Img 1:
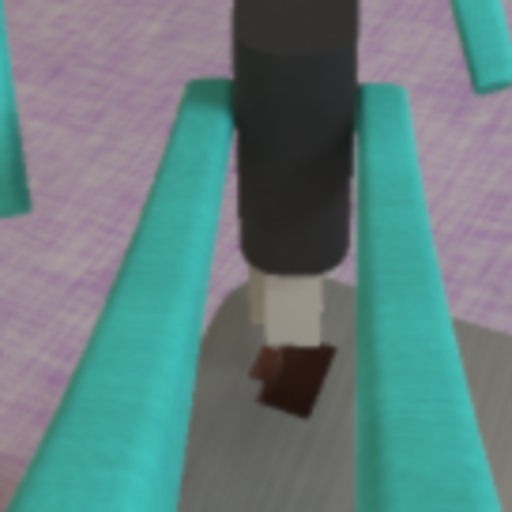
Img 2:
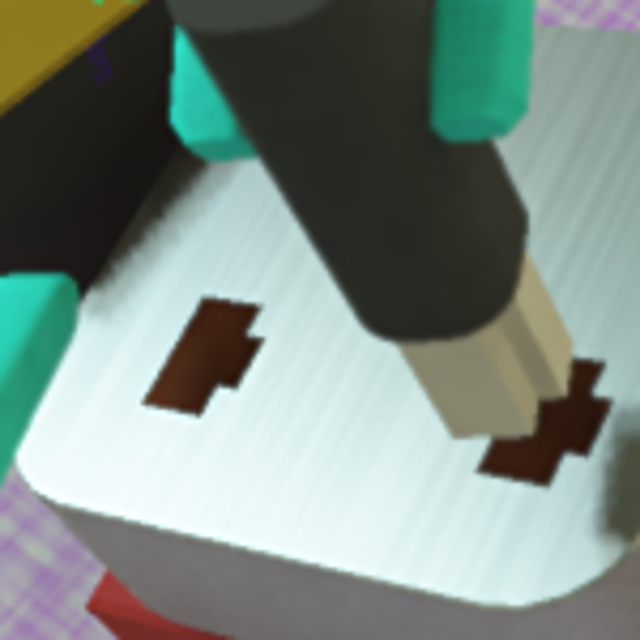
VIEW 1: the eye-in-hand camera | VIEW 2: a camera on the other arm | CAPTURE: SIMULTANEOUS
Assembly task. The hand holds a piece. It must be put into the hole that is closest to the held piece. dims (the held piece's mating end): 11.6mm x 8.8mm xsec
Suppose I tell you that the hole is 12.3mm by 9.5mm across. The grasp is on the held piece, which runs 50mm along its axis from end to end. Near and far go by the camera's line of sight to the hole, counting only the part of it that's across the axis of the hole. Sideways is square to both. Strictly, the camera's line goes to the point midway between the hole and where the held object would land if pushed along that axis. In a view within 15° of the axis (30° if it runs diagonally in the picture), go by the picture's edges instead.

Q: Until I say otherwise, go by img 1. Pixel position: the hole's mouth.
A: (297, 374)
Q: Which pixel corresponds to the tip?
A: (294, 309)
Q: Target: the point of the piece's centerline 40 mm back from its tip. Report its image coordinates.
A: (295, 79)
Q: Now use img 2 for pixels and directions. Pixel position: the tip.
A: (503, 375)
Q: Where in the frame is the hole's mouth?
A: (541, 417)
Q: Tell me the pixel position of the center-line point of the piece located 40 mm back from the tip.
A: (324, 45)
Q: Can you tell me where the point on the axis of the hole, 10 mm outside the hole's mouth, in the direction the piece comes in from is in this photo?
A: (495, 349)
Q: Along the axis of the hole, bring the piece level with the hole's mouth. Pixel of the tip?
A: (551, 446)
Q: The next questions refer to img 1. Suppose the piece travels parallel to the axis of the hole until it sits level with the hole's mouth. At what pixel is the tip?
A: (287, 355)
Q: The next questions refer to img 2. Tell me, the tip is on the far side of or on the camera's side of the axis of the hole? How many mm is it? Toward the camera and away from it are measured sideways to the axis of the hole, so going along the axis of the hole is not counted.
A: camera's side, 3 mm
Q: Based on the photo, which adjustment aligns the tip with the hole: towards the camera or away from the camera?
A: away
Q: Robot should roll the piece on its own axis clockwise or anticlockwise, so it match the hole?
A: clockwise
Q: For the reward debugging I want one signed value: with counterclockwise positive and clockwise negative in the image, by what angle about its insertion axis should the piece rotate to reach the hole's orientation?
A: -17°
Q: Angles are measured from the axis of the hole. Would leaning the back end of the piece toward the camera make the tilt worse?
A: Yes
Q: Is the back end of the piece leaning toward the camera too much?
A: Yes
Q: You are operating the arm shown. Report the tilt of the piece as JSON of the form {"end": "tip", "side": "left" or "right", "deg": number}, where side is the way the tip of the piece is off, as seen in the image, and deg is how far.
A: {"end": "tip", "side": "left", "deg": 3}
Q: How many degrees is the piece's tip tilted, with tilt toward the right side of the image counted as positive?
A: -3°
